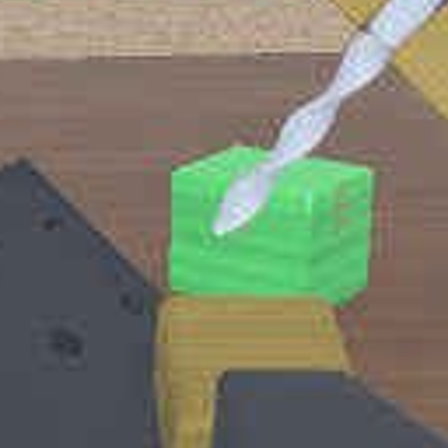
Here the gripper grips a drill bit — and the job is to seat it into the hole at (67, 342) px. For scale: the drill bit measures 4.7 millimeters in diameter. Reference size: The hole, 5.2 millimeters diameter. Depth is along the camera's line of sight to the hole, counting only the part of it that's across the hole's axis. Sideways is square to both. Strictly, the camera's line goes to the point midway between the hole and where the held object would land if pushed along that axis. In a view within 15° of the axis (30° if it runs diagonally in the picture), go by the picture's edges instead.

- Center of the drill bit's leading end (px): [220, 227]
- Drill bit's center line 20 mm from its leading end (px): [320, 111]
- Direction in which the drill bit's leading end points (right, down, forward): [-0.54, 0.67, 0.52]
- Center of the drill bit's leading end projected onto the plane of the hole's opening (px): [107, 363]
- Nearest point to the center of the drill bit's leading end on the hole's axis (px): [177, 203]
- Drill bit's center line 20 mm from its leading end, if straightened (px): [314, 113]
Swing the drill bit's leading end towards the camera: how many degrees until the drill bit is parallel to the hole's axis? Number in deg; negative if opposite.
-5
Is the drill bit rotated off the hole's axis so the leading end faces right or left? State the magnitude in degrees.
1° left
